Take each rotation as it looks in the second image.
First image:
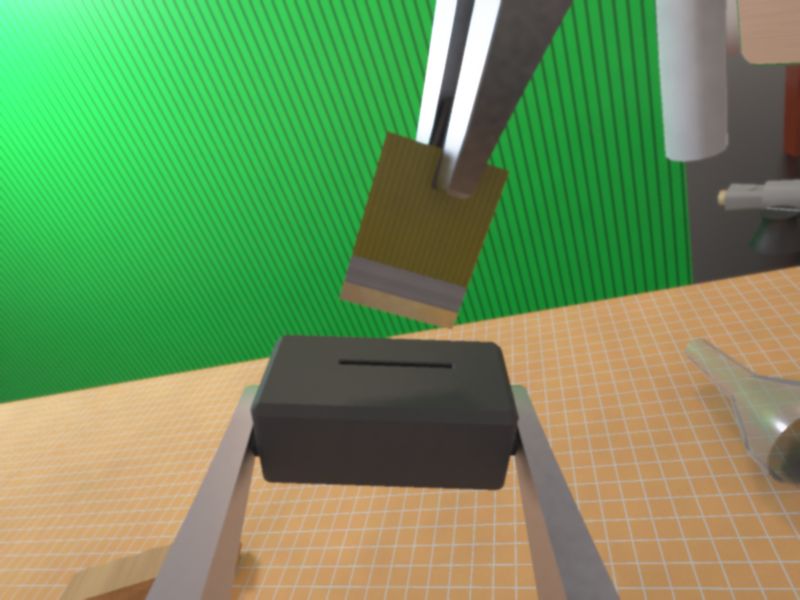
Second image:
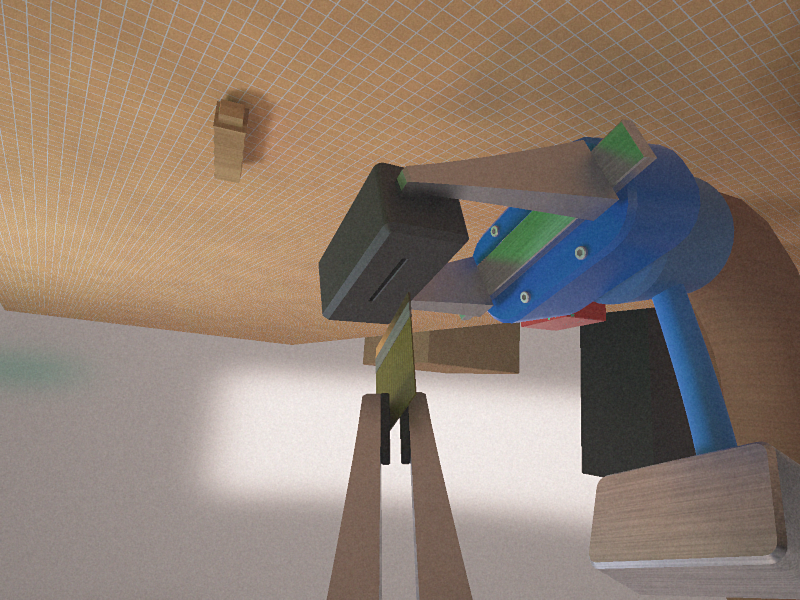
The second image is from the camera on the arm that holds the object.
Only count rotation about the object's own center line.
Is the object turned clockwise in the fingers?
Yes
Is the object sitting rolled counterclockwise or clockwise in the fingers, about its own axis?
Clockwise
